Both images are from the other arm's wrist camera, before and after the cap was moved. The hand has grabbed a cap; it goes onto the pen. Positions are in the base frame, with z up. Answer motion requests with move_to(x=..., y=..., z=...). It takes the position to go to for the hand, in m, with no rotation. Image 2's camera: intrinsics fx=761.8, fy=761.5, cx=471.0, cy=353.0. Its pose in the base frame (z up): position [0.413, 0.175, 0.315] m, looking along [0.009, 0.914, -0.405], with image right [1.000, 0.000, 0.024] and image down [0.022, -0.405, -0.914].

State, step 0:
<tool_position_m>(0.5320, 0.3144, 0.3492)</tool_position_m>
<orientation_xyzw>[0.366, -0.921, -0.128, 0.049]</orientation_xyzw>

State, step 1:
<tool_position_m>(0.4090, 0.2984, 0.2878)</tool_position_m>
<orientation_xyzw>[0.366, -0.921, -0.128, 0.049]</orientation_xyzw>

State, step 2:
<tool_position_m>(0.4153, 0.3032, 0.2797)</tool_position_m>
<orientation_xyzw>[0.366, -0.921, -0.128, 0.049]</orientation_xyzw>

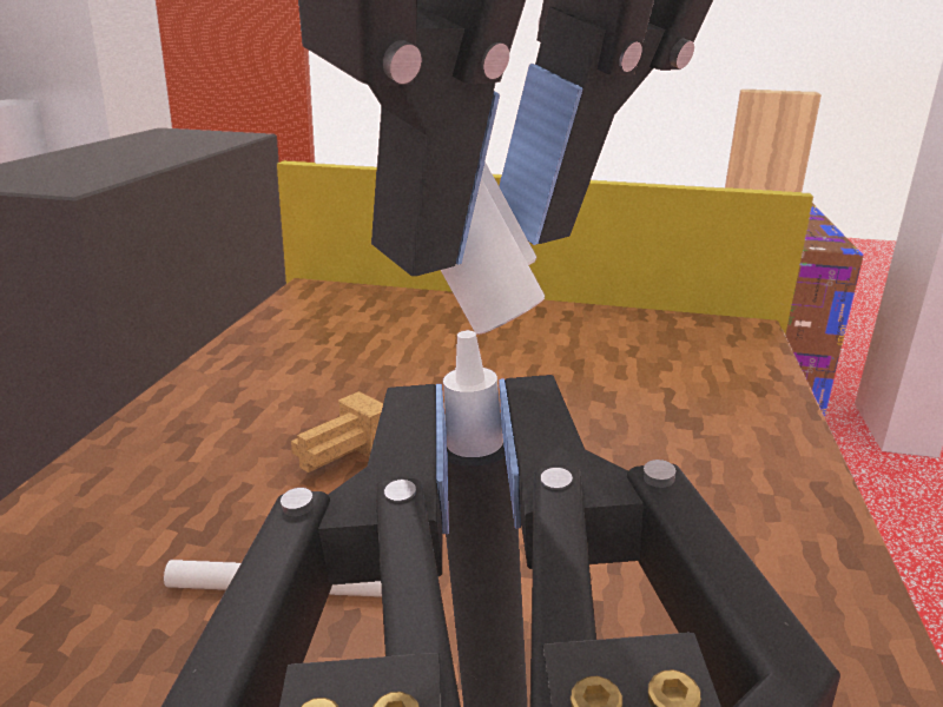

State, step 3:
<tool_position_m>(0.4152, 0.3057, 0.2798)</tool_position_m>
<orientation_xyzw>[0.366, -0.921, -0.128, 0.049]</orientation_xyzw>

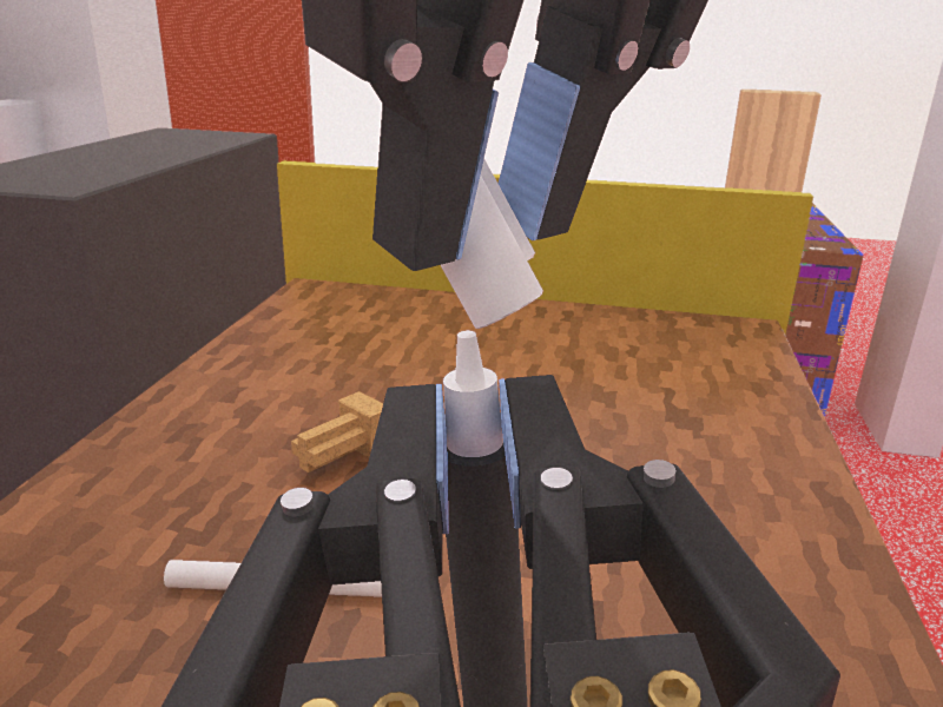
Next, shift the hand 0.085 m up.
move_to(x=0.4152, y=0.3057, z=0.3648)

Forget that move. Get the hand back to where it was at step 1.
move_to(x=0.4090, y=0.2984, z=0.2878)
